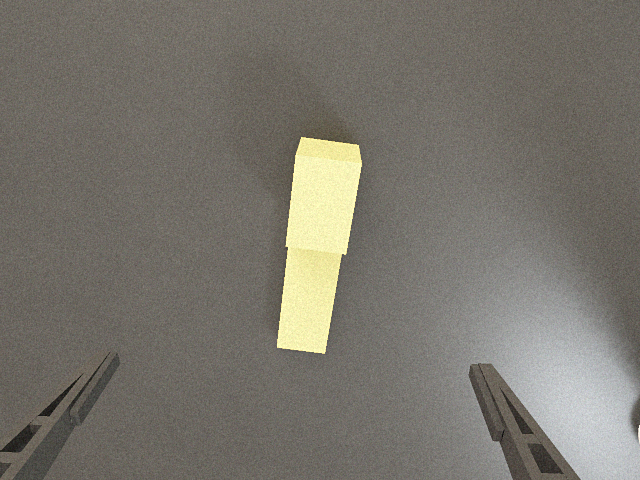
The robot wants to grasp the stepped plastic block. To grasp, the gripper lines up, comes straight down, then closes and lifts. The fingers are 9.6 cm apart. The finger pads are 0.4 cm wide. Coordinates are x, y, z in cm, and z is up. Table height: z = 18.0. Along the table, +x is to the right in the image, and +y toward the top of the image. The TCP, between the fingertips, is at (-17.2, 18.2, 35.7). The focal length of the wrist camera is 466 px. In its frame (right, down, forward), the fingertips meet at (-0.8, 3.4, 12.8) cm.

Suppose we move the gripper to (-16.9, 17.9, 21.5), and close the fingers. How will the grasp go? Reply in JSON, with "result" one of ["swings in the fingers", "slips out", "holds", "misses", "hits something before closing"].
{"result": "holds"}

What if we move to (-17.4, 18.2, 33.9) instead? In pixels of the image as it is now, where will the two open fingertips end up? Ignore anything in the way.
(139, 319) and (449, 329)

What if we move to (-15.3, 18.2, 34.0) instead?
(205, 323) and (520, 333)

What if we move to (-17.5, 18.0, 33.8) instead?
(137, 321) and (444, 331)

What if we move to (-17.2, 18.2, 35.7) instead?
(119, 355) and (469, 367)

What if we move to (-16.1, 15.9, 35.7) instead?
(172, 419) and (499, 432)

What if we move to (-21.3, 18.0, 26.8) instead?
(115, 231) and (326, 237)
